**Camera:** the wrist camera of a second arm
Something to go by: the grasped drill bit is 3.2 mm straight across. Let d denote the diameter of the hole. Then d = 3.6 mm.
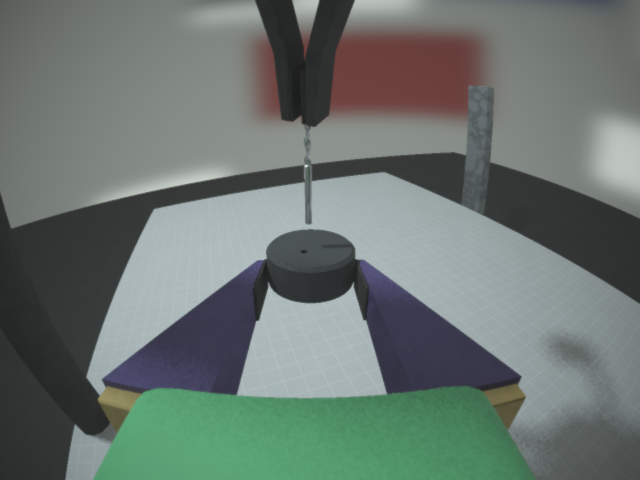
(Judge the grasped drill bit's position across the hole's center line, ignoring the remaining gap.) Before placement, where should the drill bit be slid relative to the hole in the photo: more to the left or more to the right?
It should be slid more to the left.

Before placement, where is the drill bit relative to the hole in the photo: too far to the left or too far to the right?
It's too far to the right.

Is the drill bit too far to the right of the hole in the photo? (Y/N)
Y

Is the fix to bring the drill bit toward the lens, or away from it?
Toward the lens, 4.6 mm.

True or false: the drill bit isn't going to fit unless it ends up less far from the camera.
True
